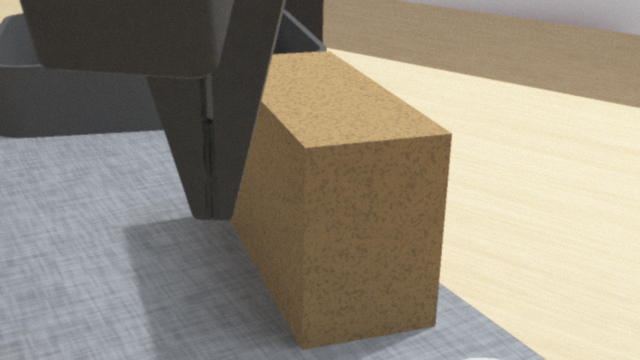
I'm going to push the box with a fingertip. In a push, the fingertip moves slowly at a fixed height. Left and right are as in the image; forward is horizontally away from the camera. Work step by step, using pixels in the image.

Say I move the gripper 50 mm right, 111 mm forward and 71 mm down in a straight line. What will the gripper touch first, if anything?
Path of the gripper's tip: (213, 217) to (351, 255)
Height above the table: 99 mm to 28 mm
After 85 mm, a finger hits the box at (305, 147).
Answer: The box
